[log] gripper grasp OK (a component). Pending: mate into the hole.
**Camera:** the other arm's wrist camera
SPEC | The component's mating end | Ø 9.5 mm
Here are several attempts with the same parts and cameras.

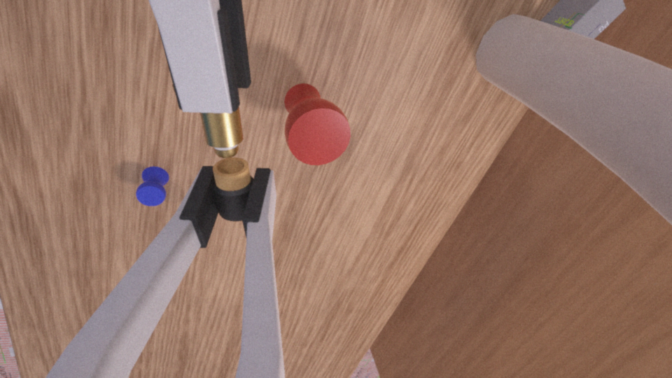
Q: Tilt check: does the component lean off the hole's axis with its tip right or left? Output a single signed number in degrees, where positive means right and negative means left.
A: -0.6

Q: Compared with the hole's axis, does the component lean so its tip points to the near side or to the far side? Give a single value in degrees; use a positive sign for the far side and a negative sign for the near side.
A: -3.3

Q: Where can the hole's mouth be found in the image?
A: (230, 166)

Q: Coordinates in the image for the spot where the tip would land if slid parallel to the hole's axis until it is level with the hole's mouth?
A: (229, 166)

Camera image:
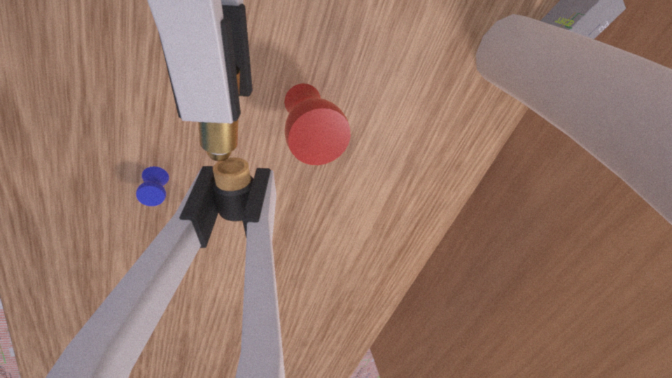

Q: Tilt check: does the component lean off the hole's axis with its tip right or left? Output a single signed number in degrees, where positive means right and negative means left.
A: -8.1

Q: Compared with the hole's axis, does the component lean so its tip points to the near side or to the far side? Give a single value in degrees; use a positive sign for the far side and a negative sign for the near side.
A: 7.7

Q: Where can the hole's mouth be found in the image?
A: (230, 166)

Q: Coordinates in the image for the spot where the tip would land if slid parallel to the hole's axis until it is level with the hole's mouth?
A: (221, 166)

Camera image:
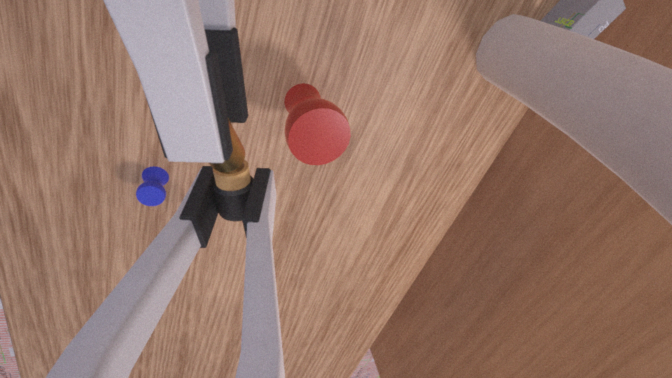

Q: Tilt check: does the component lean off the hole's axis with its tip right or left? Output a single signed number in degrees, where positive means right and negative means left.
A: 11.1

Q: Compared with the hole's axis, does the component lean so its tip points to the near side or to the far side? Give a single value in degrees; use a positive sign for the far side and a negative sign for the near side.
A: 30.1

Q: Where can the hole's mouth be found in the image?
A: (230, 166)

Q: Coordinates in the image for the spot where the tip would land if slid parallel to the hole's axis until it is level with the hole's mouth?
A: (232, 169)

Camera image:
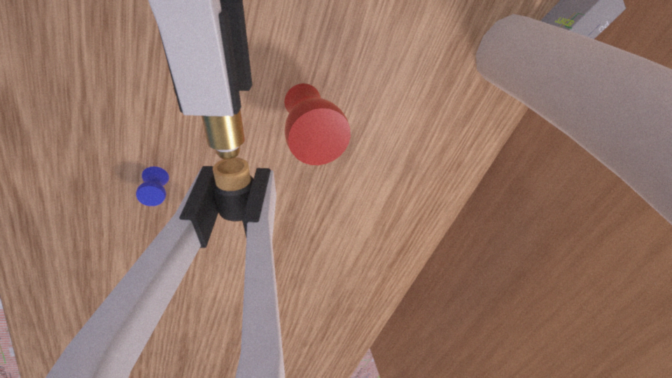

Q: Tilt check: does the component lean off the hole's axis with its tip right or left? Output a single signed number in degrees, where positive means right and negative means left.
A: 0.0

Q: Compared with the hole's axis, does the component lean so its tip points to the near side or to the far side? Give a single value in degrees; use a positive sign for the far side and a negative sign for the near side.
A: 0.0

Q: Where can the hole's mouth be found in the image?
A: (230, 166)

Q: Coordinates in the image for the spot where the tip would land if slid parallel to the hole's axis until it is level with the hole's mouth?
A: (230, 166)

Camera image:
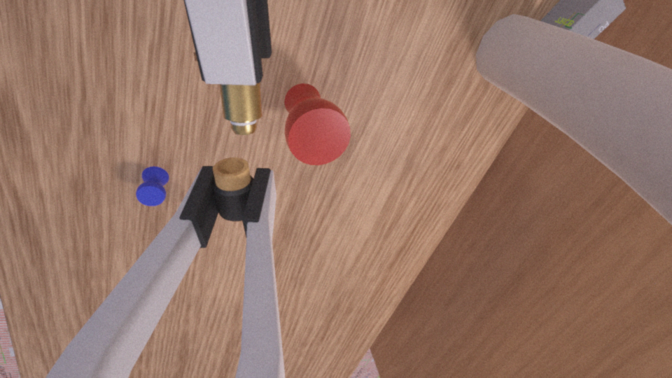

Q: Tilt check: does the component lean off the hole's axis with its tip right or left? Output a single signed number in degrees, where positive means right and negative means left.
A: -2.8

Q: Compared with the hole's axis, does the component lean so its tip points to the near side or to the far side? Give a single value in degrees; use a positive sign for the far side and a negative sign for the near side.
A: -9.7

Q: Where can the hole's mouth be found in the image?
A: (230, 166)

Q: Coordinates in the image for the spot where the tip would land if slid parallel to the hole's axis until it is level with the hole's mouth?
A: (249, 166)

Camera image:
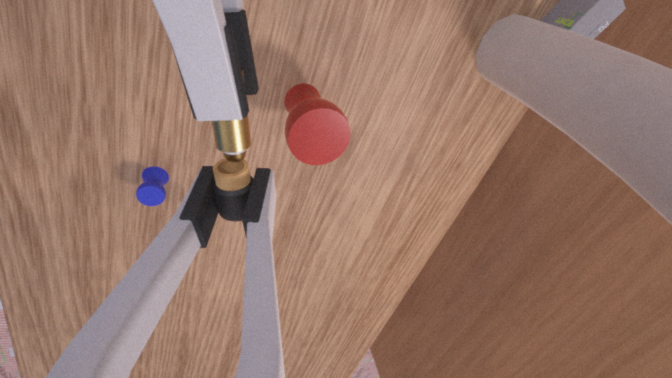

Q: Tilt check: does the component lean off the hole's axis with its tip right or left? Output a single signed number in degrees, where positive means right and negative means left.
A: -1.3

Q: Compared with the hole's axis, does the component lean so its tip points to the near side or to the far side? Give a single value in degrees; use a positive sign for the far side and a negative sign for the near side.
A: -4.0

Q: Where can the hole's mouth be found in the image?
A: (230, 166)

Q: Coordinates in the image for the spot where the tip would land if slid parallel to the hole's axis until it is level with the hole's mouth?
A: (235, 158)
